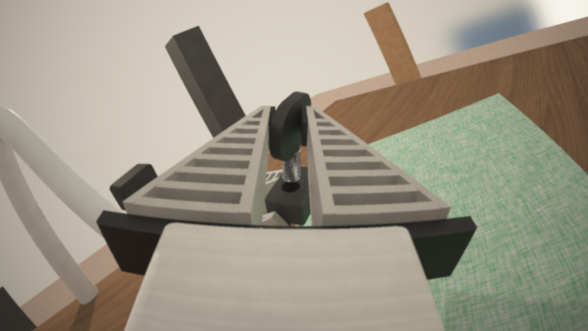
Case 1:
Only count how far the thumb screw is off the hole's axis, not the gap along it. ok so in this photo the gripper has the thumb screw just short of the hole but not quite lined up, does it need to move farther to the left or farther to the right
farther to the left
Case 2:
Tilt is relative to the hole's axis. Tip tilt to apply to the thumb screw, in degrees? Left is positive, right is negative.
-7°
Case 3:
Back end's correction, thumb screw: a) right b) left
b
